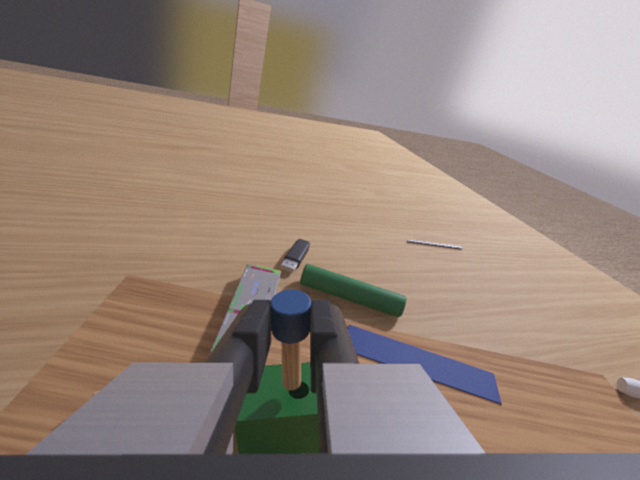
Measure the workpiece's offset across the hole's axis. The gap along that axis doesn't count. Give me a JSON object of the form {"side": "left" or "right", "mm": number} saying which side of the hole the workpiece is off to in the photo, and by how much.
{"side": "left", "mm": 3.2}
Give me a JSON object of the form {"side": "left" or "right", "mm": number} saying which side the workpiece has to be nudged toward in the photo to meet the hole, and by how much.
{"side": "right", "mm": 3.2}
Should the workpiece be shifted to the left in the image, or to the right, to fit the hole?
It should be shifted to the right.
